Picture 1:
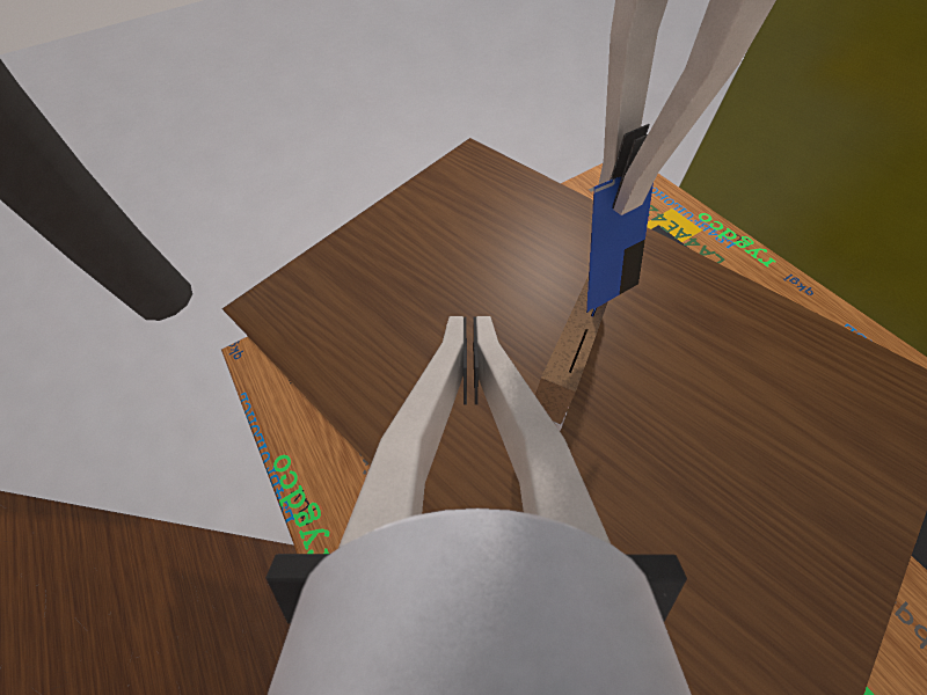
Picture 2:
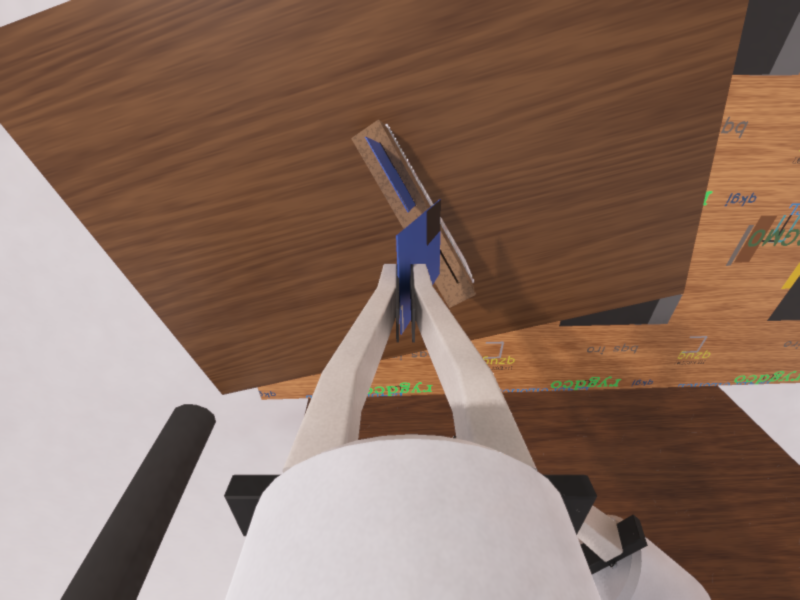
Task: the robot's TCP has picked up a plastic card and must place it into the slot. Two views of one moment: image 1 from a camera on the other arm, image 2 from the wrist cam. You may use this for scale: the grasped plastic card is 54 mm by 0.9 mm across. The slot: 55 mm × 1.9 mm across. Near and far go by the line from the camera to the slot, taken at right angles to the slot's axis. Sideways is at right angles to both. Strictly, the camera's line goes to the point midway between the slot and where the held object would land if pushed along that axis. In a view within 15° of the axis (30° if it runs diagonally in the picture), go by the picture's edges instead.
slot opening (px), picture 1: [579, 349]
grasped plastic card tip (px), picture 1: [613, 298]
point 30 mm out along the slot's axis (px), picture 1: [591, 319]
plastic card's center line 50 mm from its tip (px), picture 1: [620, 231]
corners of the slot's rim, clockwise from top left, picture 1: [585, 328], [588, 329], [571, 372], [568, 371]
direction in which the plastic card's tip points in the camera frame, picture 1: [0.14, 0.78, 0.61]
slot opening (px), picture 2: [442, 255]
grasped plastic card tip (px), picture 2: [439, 238]
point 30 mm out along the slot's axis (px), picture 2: [442, 264]
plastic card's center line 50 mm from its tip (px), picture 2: [419, 263]
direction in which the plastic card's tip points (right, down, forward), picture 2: [0.33, -0.42, 0.84]
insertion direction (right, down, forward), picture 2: [0.12, -0.32, 0.94]
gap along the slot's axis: 39.9 mm
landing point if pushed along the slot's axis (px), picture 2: [440, 229]
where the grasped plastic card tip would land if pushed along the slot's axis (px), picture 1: [595, 338]
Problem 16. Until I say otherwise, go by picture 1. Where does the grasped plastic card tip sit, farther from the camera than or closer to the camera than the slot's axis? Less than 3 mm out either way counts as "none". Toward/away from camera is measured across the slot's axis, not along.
farther
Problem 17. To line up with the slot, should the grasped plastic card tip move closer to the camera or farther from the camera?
closer
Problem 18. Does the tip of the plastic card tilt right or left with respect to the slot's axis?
right
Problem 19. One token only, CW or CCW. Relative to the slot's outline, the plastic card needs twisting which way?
CCW
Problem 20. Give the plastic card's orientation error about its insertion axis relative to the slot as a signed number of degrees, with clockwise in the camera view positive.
30°
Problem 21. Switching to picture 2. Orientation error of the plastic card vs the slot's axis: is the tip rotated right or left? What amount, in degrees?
right, 13°
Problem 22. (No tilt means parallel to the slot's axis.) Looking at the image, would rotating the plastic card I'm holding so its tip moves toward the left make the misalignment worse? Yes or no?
No
